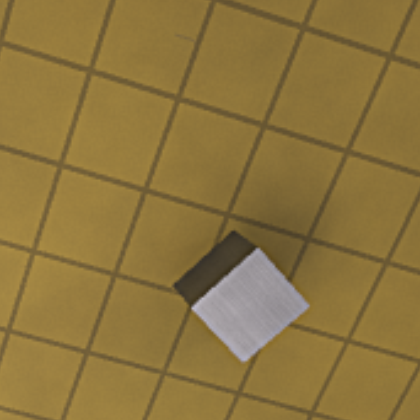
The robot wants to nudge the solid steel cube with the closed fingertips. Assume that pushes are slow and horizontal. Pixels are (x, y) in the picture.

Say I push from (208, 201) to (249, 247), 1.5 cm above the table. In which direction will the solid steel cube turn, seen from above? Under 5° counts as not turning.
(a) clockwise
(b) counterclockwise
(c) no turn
a
